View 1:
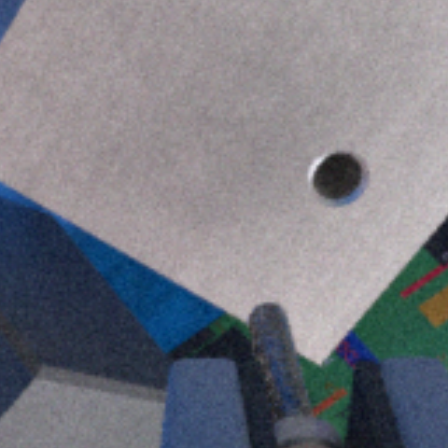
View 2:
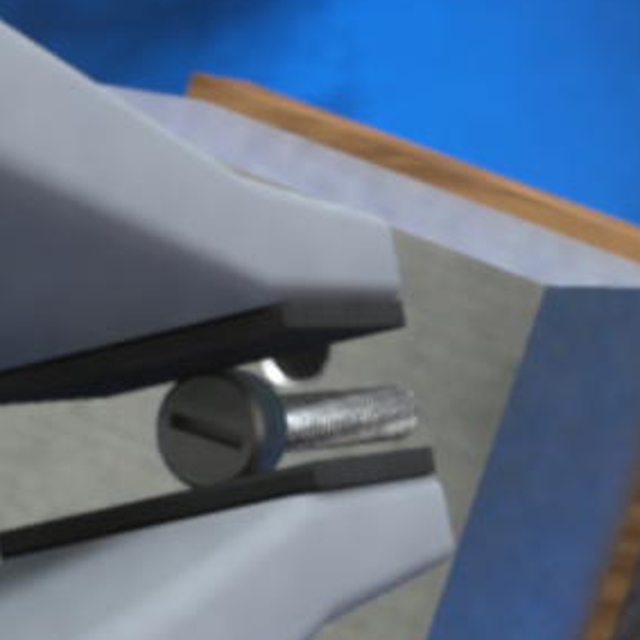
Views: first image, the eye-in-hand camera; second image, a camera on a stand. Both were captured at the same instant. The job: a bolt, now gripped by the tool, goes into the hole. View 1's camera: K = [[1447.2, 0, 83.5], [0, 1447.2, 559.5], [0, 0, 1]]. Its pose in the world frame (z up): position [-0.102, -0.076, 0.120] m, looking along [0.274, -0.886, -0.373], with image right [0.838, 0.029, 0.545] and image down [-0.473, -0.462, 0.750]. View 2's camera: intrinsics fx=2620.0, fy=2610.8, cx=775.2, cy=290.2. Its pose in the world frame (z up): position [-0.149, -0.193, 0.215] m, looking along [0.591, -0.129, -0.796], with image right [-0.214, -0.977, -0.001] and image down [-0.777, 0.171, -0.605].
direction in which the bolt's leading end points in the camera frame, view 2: [0.30, 0.00, 0.95]
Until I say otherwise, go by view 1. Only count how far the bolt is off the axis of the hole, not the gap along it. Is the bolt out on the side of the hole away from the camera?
Yes
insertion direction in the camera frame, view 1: [-0.01, -0.64, 0.77]
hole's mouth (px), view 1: (338, 179)
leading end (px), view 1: (267, 318)
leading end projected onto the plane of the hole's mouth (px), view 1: (259, 278)
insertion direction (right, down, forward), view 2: [0.27, 0.01, 0.96]
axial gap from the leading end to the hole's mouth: 8 mm
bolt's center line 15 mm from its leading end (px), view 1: (286, 401)
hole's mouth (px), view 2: (295, 350)
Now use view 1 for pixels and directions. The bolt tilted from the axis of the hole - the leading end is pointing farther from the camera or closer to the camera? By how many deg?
1° farther
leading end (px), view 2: (395, 412)
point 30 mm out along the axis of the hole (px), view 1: (391, 341)
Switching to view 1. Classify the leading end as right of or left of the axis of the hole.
left
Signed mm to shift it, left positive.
-10 mm
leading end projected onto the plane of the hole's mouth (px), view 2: (439, 408)
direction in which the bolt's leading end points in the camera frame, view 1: [-0.01, -0.62, 0.79]
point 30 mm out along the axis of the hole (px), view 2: (88, 357)
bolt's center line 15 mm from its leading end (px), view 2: (296, 422)
